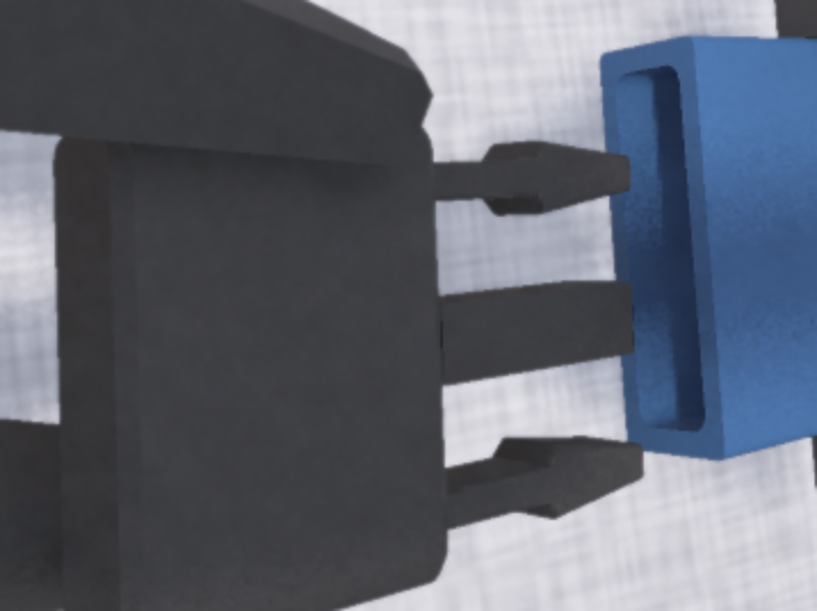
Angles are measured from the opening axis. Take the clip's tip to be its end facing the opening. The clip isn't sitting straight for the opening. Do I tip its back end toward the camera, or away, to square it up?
Away
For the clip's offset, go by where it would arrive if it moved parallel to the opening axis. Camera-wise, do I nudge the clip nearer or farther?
nearer
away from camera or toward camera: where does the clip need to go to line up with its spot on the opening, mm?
toward camera, 3.6 mm
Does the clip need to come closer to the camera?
Yes.
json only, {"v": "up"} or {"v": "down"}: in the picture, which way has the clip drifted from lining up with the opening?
{"v": "down"}
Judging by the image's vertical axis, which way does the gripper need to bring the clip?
Up
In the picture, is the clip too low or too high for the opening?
It's too low in the picture.
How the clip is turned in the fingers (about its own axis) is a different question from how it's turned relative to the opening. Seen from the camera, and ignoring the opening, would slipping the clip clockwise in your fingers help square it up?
Yes
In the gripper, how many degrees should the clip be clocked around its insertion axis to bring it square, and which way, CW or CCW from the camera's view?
31° CW
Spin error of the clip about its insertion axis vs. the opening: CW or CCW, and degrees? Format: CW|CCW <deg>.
CW 2
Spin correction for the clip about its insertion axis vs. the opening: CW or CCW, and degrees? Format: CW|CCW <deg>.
CCW 2
